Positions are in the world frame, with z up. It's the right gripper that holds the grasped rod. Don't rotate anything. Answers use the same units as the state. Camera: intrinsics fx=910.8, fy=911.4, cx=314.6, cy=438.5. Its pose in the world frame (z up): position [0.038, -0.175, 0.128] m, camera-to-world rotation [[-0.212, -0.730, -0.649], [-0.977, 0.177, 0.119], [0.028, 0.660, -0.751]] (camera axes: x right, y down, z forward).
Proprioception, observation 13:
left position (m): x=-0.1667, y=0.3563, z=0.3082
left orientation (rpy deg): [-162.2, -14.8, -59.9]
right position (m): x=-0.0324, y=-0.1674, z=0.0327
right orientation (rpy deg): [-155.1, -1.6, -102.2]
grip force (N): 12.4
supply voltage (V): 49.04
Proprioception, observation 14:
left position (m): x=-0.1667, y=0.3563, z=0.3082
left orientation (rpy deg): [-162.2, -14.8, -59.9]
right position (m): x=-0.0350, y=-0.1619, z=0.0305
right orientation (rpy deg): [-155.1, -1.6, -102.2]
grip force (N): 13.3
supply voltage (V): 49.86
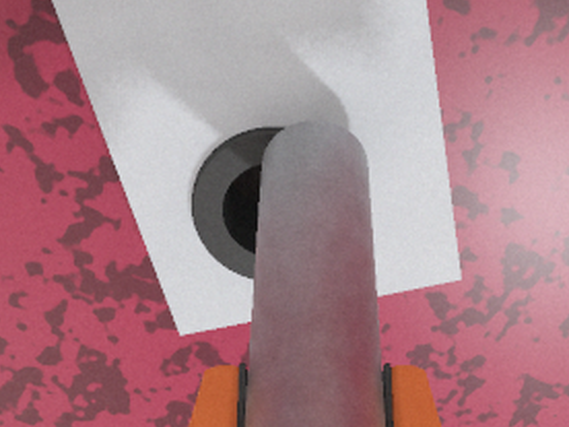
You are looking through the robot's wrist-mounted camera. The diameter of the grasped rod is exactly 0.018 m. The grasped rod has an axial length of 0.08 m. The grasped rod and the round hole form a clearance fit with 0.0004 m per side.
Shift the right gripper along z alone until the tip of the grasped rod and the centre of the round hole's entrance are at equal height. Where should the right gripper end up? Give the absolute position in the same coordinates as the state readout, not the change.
x=-0.0350, y=-0.1619, z=0.0258
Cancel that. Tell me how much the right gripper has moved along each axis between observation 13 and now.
x=-0.0026, y=0.0055, z=-0.0022
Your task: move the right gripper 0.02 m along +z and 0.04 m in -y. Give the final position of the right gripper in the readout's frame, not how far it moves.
x=-0.0350, y=-0.2019, z=0.0505
